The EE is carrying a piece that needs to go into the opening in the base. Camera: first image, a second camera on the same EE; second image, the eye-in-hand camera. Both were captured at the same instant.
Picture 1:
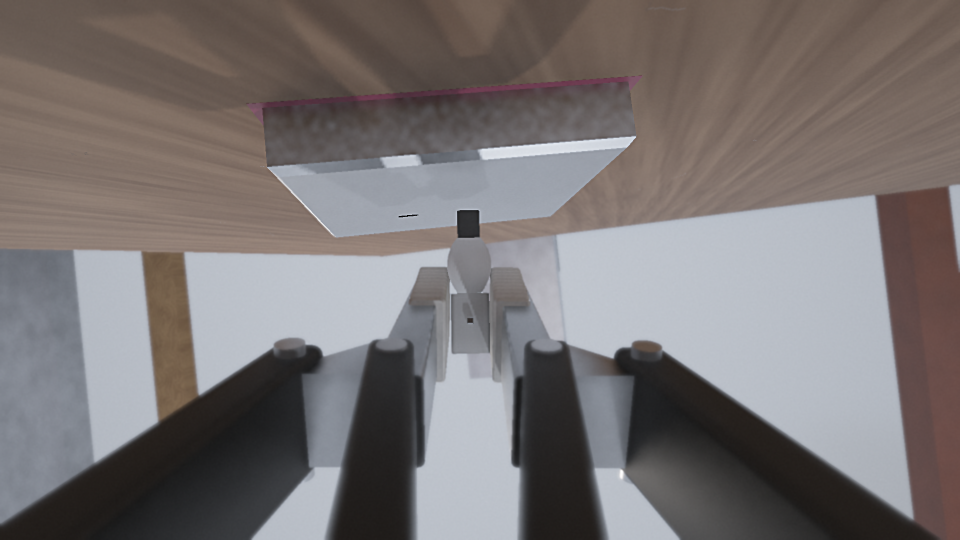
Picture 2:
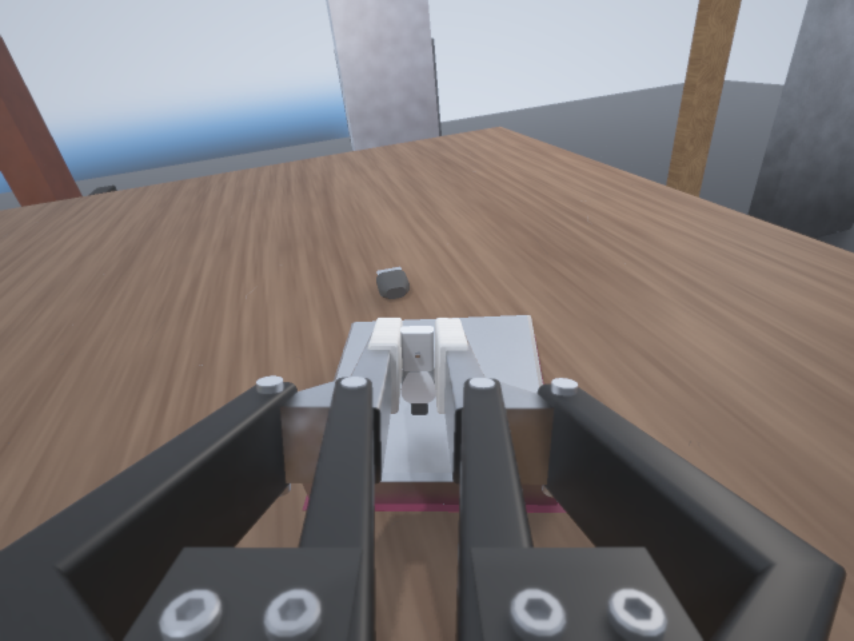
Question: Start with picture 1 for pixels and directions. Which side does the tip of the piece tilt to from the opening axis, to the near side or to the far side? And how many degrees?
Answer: 0.0 deg
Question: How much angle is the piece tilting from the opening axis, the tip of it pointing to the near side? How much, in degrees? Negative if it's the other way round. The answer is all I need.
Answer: 0.0
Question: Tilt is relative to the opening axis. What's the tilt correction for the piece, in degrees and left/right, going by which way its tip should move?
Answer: 5.5° left
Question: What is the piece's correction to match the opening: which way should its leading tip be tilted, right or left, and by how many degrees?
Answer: Left, 5.5 degrees
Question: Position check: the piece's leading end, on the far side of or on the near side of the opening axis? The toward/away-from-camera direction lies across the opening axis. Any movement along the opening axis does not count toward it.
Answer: near side
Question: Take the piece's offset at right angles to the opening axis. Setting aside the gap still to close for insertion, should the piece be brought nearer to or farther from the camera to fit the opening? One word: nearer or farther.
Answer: farther
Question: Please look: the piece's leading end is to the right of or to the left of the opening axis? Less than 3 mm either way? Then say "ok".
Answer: right
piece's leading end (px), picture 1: [468, 210]
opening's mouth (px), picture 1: [408, 215]
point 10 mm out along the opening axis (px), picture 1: [411, 249]
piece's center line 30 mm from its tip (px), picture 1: [470, 339]
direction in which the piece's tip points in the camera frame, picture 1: [-0.02, -0.99, 0.10]
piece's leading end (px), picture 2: [419, 413]
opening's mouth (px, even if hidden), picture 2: [467, 356]
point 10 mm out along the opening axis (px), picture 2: [465, 335]
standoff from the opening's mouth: 7.0 mm
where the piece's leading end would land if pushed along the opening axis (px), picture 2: [422, 428]
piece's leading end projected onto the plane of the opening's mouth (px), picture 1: [464, 181]
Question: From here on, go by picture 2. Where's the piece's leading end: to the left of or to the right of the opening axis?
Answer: left
